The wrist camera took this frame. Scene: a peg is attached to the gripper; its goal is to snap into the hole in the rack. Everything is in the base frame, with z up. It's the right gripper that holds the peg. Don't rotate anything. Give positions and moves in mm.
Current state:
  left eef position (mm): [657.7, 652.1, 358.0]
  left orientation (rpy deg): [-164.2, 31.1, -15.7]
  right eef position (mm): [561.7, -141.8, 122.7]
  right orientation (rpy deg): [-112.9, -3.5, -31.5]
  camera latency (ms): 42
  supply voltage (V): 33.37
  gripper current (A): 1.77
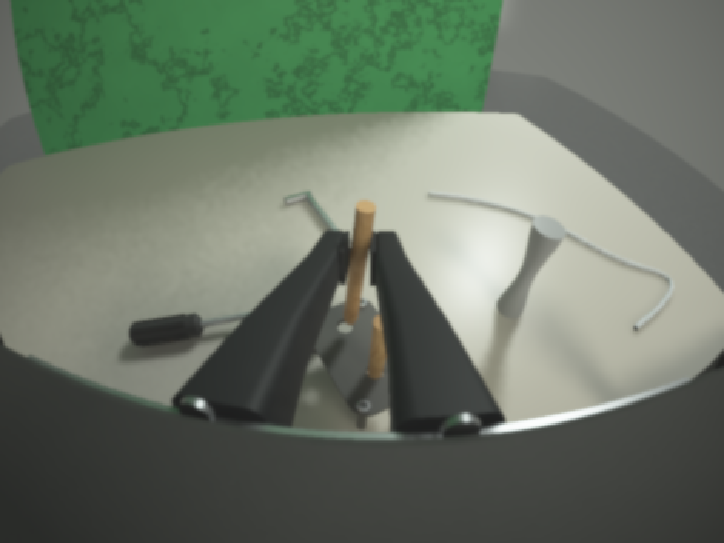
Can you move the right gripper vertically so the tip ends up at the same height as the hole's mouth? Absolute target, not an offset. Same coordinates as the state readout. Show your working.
Now at [561.7, -141.8, 122.7]
Move by [0.0, 0.0, -7.8]
x: 561.7 + 0.0 = 561.7
y: -141.8 + 0.0 = -141.8
z: 122.7 - 7.8 = 114.9
Final answer: [561.7, -141.8, 114.9]
